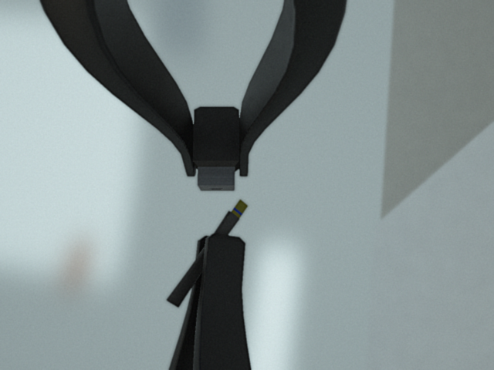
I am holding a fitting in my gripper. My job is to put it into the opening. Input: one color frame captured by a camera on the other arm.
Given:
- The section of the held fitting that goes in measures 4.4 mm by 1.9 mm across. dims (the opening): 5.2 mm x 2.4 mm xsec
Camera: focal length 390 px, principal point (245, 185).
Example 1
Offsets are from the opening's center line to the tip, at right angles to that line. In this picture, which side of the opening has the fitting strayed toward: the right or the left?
It has strayed toward the right.

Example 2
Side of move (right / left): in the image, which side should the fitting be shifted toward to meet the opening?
Left

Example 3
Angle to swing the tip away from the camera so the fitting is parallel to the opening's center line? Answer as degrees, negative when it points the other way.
-2

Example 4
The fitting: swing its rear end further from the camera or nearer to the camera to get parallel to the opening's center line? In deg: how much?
Further, 2°

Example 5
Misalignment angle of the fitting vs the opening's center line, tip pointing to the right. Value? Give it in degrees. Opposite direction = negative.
34

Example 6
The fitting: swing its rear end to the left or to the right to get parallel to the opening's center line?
Right

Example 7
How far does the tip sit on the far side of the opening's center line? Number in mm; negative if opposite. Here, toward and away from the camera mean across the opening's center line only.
6.1

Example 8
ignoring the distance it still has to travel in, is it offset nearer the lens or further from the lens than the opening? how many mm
further from the lens, 6.1 mm

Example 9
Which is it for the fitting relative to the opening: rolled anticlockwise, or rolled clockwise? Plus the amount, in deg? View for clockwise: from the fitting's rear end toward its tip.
Unclear from this view: somewhere between 42° clockwise and 3° clockwise. A closer look or another angle would help.

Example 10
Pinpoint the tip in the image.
(243, 201)

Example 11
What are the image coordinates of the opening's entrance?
(216, 189)

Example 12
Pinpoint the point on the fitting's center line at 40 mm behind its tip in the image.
(177, 296)

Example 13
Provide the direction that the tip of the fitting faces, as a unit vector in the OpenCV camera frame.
[0.56, -0.80, 0.21]

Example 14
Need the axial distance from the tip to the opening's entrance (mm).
3.7 mm

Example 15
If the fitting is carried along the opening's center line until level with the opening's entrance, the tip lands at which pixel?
(243, 192)

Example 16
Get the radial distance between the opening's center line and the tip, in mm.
11.3 mm
